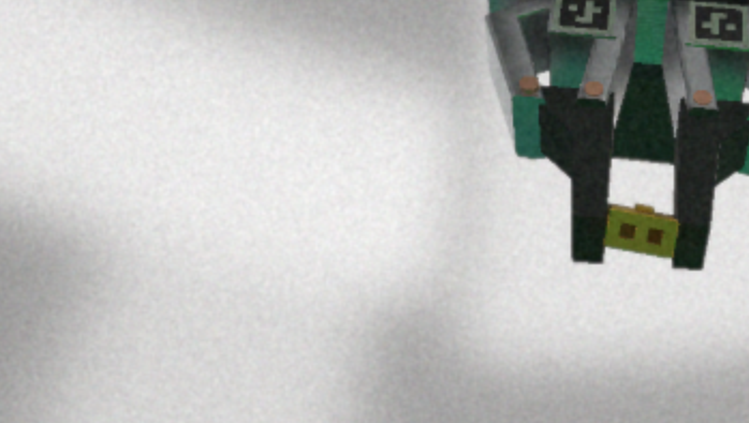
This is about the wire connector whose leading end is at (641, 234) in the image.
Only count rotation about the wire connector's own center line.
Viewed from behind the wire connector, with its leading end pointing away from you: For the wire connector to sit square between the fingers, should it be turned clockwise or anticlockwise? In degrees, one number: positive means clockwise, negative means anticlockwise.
6.8
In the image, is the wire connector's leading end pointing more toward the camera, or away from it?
toward
